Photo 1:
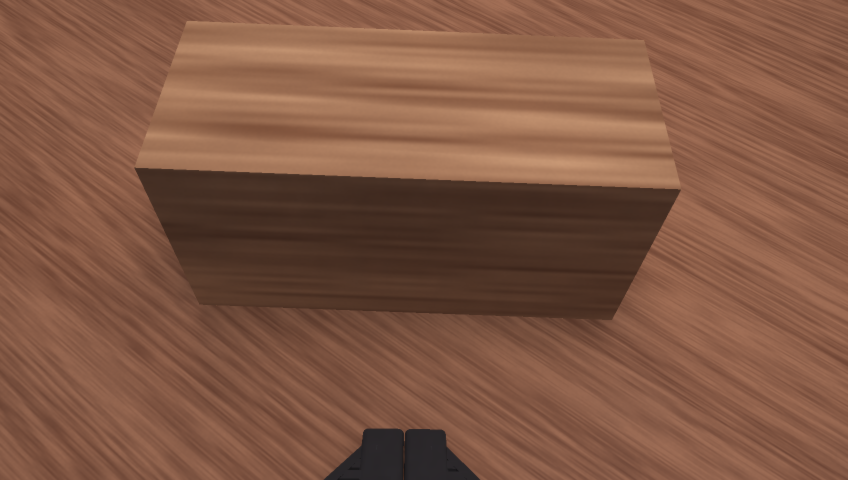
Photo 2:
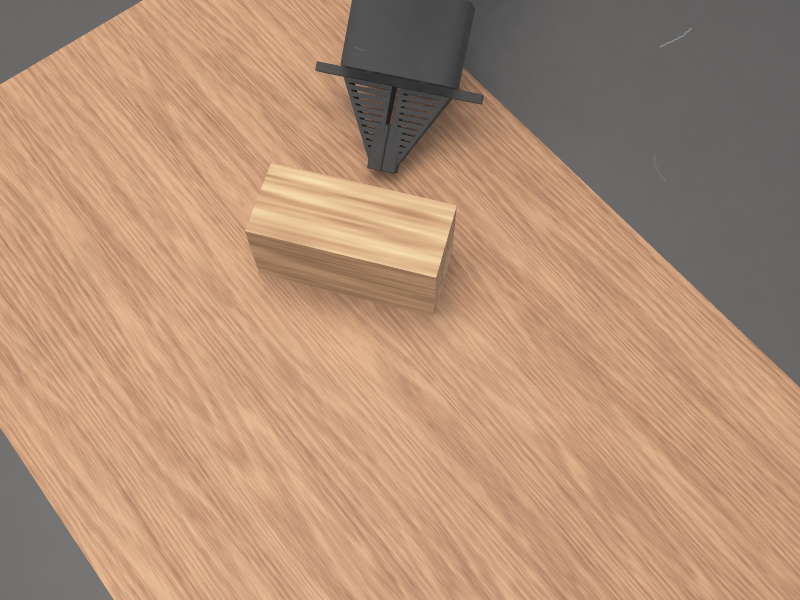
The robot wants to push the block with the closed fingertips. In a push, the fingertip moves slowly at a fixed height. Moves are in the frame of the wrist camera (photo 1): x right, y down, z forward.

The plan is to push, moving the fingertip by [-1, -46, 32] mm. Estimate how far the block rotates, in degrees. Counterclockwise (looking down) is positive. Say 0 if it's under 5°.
0
